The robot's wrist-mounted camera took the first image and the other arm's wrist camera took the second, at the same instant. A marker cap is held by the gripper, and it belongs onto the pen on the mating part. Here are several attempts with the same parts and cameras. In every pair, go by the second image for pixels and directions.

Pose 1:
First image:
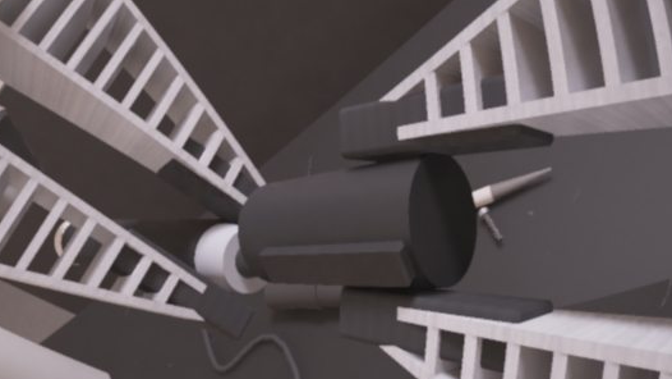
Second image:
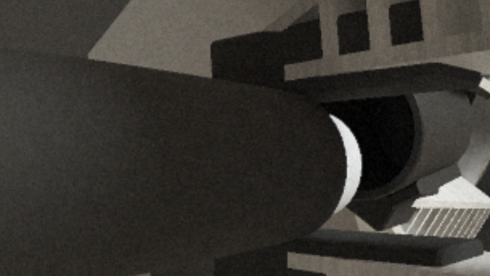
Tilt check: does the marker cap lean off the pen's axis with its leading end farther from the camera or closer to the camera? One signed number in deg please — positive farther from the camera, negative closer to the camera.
1
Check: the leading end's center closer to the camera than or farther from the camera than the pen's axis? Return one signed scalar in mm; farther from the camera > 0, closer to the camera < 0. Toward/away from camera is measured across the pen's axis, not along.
-3.4
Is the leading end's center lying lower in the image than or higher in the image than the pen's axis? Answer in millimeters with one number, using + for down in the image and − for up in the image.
-5.1
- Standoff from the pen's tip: 2.8 mm

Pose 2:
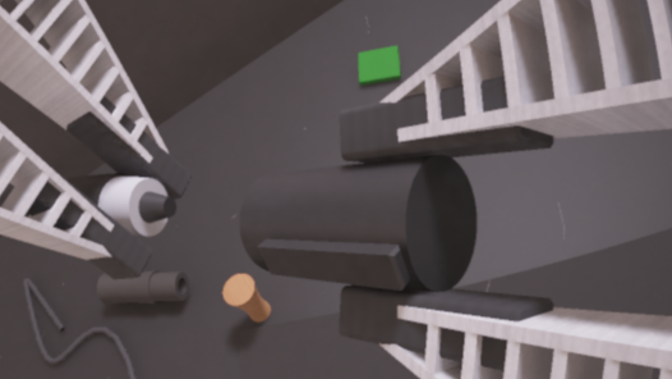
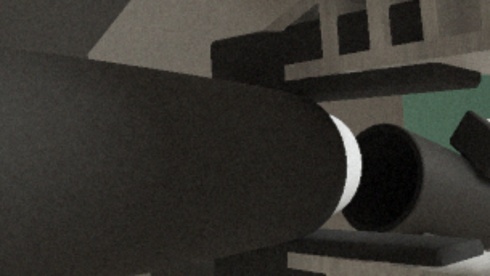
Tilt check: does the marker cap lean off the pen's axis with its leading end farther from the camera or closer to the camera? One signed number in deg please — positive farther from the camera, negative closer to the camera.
16
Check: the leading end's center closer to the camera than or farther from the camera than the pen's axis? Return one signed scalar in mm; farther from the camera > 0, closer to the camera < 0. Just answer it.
2.1
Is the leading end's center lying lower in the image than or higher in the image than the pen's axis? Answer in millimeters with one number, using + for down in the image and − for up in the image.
2.6
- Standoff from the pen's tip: 30.1 mm

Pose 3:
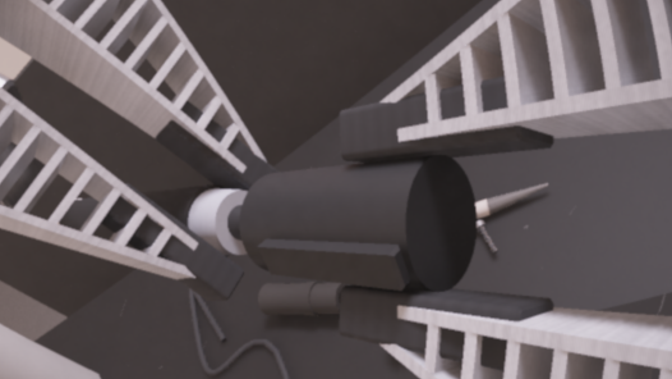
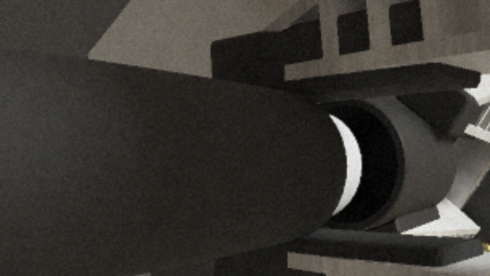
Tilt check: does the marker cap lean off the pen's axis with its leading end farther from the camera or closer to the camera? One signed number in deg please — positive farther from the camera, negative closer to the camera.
0
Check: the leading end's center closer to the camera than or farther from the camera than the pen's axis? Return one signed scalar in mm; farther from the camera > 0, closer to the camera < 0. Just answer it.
0.0
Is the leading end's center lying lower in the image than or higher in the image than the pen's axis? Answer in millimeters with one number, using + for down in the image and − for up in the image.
0.0
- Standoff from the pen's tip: 6.3 mm

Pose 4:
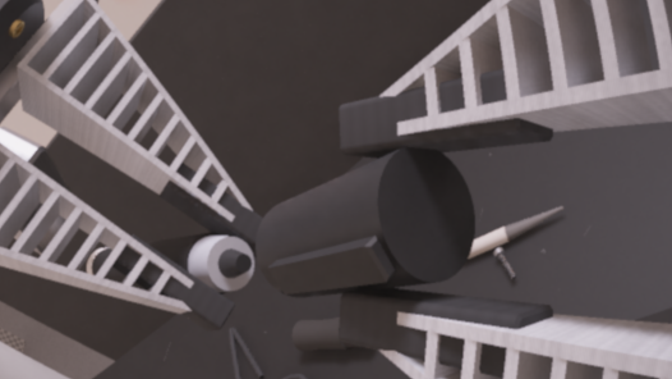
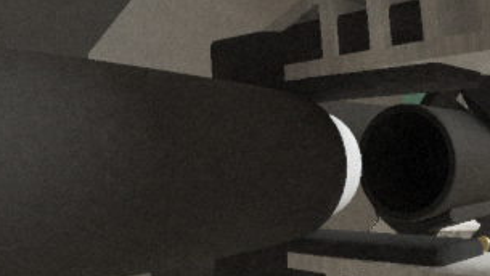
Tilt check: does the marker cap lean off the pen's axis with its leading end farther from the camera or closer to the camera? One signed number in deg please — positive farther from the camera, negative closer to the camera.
8
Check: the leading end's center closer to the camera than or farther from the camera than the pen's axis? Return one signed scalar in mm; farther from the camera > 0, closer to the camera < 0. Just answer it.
-3.9
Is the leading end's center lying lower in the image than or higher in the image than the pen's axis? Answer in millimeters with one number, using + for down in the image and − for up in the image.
0.0
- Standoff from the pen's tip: 28.0 mm

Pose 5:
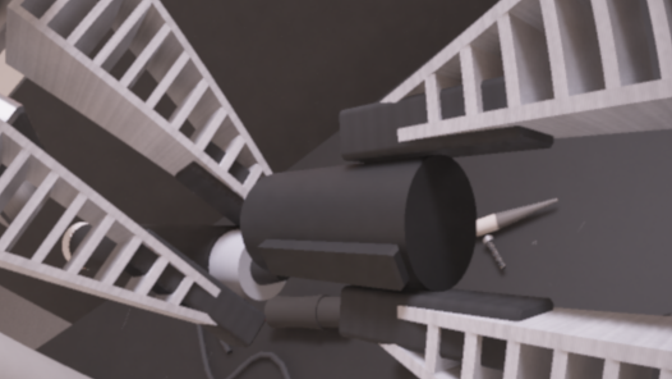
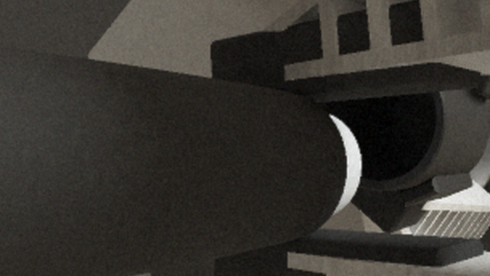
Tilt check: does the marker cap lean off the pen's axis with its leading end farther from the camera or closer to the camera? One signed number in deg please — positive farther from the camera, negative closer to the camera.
1
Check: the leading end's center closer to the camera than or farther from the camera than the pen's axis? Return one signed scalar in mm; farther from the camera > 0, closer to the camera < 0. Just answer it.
-6.9
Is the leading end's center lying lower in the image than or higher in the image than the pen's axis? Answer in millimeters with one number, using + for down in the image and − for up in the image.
-7.0
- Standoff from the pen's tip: 0.7 mm
